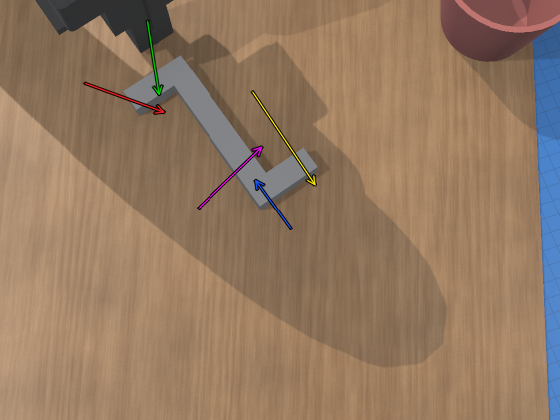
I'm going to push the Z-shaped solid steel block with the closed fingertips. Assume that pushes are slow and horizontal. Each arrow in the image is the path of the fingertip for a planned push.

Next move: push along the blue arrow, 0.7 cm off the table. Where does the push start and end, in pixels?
From (290, 228) to (255, 180)

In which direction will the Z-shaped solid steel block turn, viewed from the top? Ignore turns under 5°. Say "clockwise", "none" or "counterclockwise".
none
